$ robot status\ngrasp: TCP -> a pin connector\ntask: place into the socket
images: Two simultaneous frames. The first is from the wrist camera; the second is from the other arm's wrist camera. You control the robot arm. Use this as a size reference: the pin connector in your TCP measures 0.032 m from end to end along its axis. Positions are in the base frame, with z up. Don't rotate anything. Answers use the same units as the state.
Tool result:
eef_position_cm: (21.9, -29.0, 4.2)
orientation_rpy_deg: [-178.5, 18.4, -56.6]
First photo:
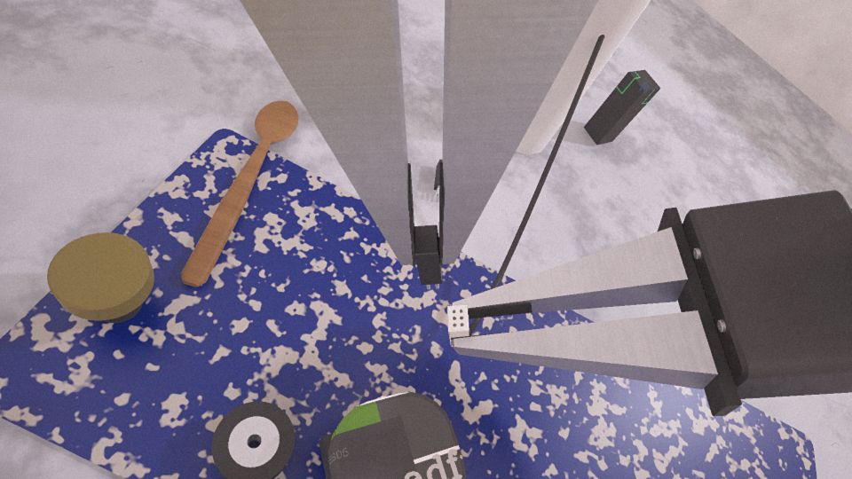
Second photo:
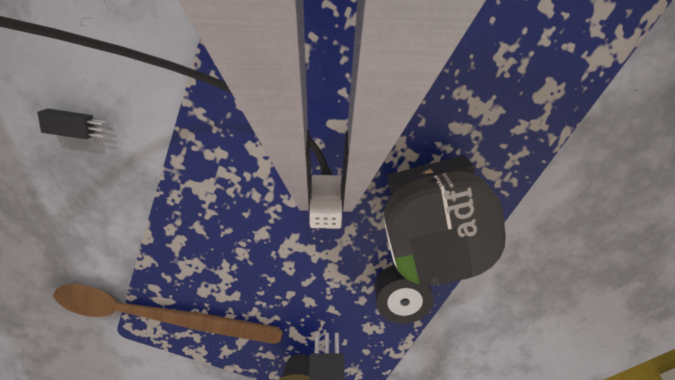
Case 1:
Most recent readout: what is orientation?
[-178.5, 18.4, -56.6]
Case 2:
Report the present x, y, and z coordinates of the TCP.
(21.9, -29.0, 4.2)
